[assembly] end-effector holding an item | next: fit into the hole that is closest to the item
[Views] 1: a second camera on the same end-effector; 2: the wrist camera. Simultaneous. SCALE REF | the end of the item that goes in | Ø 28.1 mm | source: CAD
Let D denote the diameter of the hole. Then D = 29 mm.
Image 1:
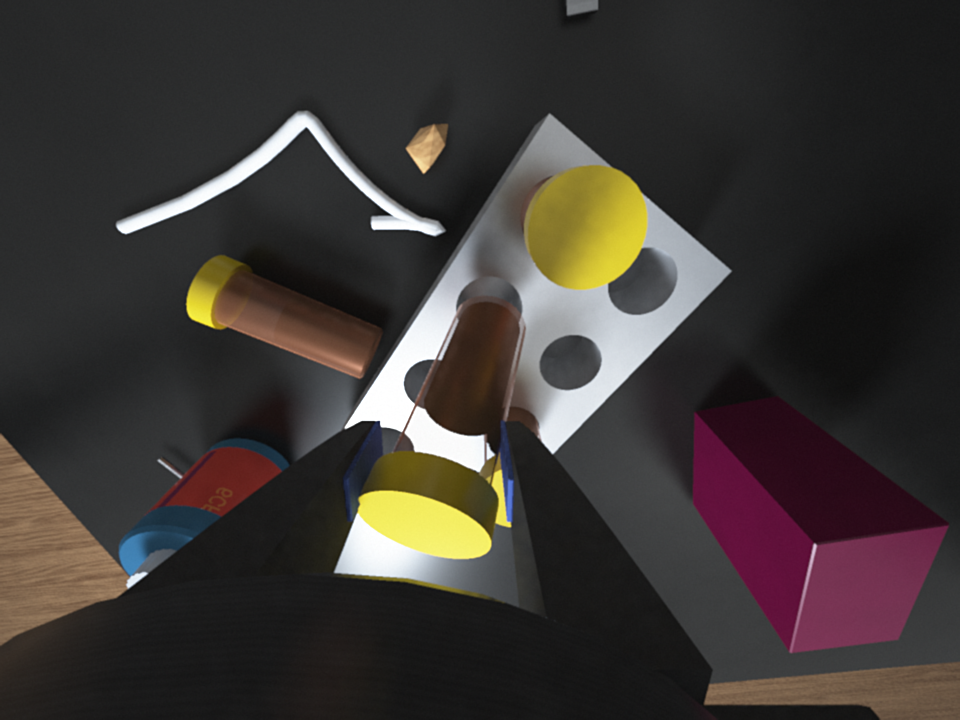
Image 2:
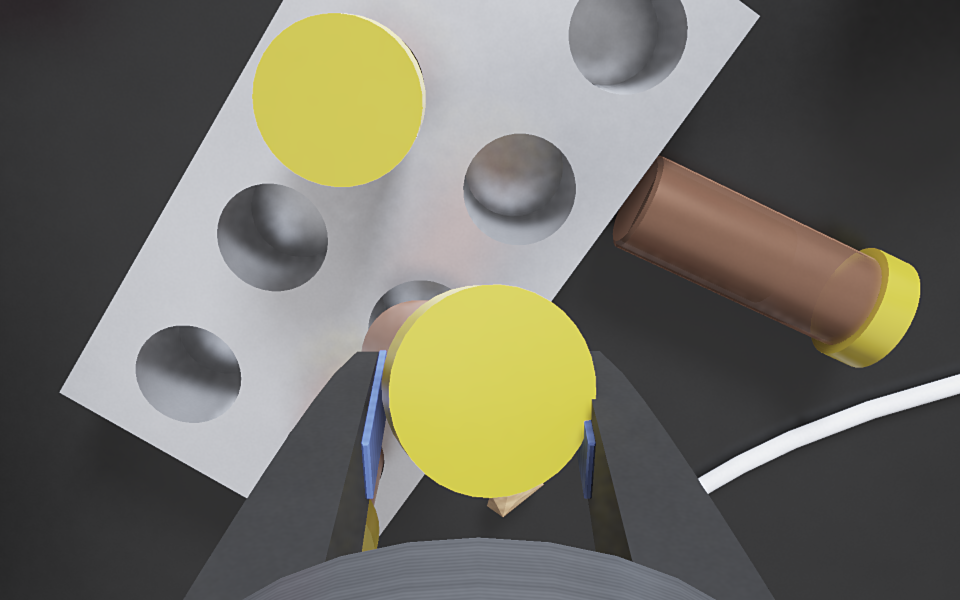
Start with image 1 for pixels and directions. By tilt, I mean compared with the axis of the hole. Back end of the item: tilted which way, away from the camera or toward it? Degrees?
Away from the camera, 16.2°

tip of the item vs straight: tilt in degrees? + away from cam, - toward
-16.2°

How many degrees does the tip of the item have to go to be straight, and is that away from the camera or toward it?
16.2°, away from the camera

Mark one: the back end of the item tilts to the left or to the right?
left

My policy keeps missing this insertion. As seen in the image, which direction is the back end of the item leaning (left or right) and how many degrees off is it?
Left, 14.4 degrees
